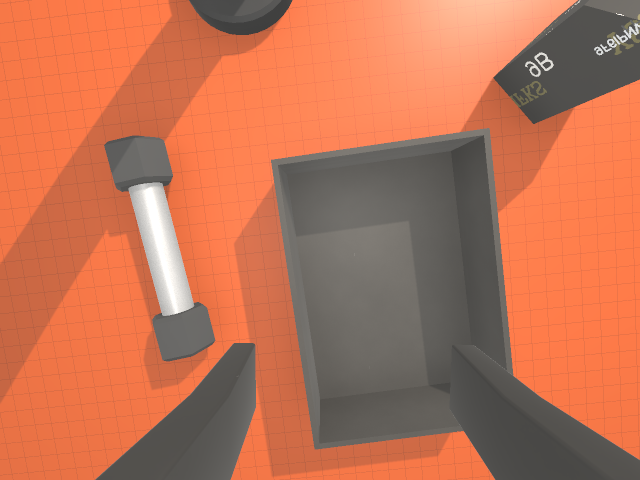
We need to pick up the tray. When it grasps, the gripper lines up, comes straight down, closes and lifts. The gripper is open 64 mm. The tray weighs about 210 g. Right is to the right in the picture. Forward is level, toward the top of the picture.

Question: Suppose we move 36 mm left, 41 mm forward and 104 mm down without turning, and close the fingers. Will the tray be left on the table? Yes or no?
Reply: Yes

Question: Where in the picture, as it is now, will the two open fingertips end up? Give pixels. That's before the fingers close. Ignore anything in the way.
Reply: (232, 233) and (333, 233)

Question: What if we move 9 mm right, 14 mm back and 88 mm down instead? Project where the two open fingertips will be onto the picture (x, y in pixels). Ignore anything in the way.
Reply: (300, 325) and (407, 326)

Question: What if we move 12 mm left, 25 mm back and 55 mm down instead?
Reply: (256, 368) and (383, 369)
